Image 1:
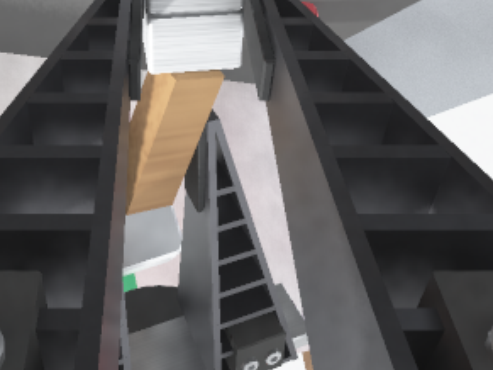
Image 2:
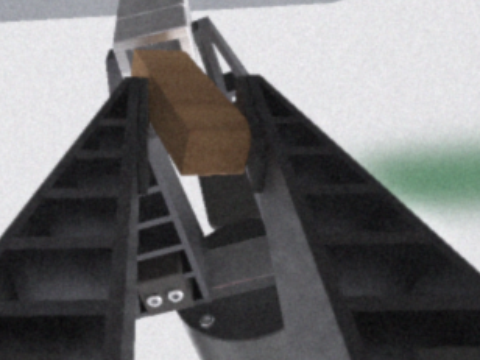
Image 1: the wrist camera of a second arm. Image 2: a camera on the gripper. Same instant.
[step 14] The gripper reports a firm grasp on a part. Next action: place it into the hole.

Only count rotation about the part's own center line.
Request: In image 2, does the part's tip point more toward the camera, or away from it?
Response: away
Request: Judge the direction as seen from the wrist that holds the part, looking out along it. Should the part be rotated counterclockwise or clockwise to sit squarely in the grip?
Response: counterclockwise
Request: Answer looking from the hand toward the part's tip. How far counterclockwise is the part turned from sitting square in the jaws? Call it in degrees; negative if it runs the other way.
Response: -10
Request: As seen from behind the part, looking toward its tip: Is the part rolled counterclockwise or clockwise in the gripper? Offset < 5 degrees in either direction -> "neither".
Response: clockwise
